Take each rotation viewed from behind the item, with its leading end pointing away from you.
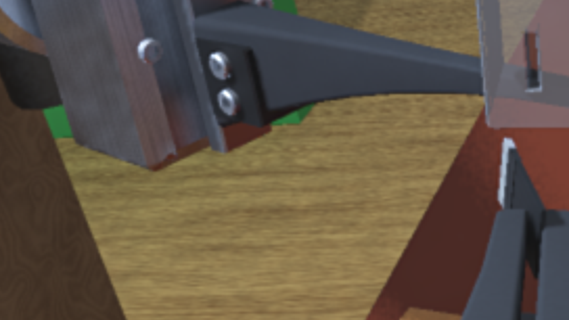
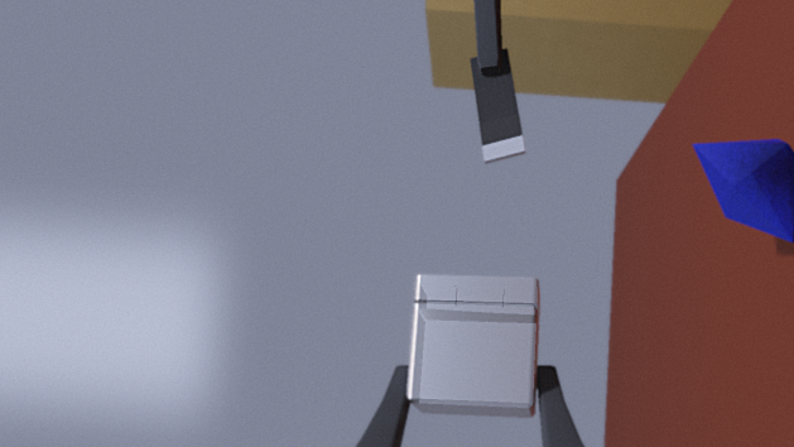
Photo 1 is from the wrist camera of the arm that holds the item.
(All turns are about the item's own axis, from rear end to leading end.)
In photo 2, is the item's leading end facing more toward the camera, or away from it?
toward

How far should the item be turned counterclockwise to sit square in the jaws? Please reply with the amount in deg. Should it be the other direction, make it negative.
5.1
